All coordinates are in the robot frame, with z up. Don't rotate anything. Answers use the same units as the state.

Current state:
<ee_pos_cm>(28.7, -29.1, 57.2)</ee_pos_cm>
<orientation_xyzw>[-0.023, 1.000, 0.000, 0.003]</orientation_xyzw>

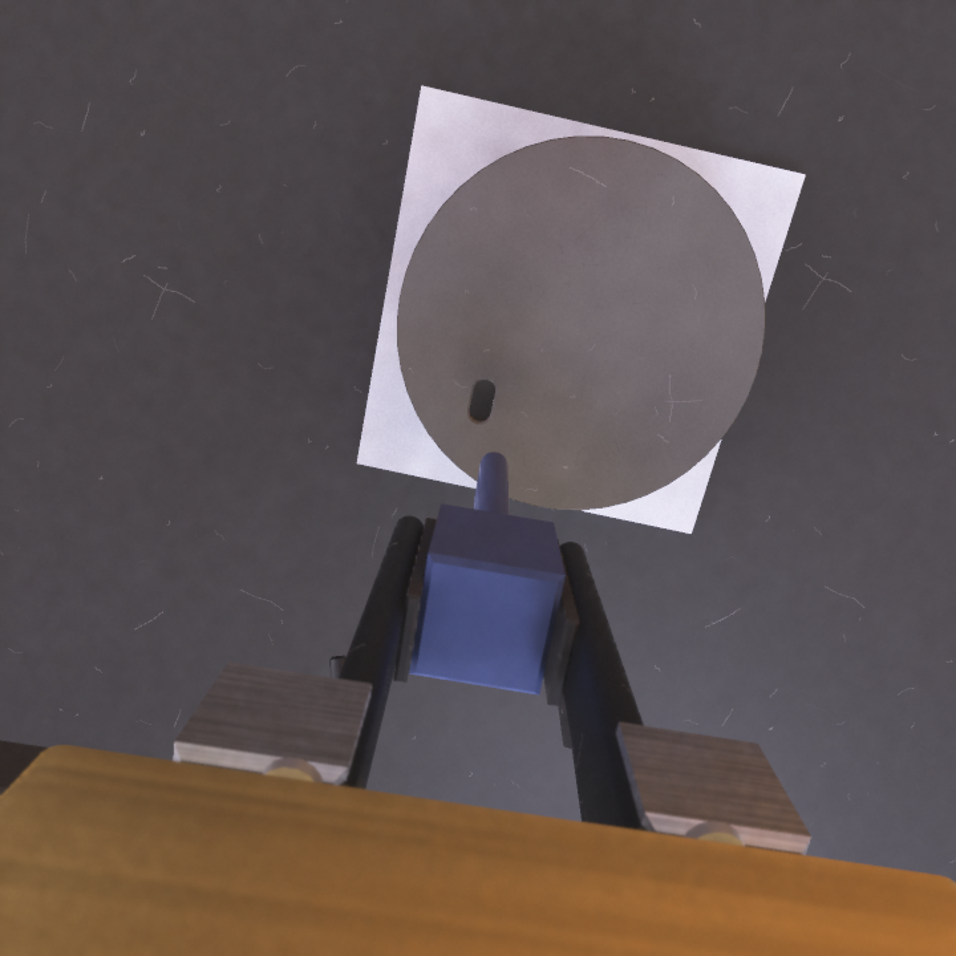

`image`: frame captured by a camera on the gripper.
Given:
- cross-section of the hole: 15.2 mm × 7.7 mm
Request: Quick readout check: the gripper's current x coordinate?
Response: 28.7 cm
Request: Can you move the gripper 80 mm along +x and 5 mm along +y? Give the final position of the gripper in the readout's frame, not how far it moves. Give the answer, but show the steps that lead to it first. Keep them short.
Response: Now at (28.7, -29.1, 57.2)
Move by (8.0, 0.5, 0.0)
x: 28.7 + 8.0 = 36.7
y: -29.1 + 0.5 = -28.6
z: 57.2 + 0.0 = 57.2
Answer: (36.7, -28.6, 57.2)
